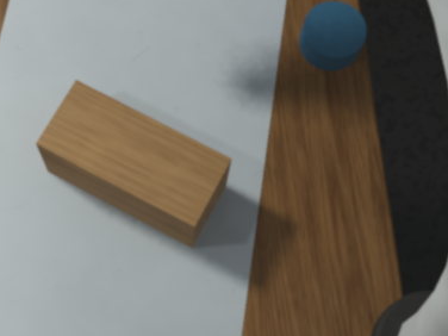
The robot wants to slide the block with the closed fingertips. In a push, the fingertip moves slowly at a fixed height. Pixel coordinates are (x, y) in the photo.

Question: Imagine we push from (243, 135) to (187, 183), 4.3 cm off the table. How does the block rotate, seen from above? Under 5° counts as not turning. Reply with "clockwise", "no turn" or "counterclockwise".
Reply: clockwise
